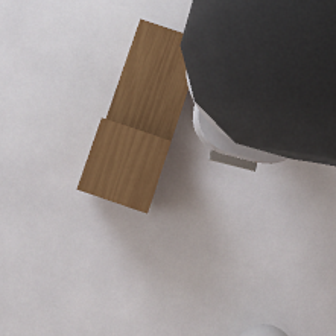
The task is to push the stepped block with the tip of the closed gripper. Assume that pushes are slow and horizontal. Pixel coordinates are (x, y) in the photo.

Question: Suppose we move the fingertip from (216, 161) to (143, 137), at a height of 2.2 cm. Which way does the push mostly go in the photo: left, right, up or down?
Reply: left

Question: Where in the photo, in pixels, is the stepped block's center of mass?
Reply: (137, 133)

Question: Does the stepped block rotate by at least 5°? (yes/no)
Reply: no
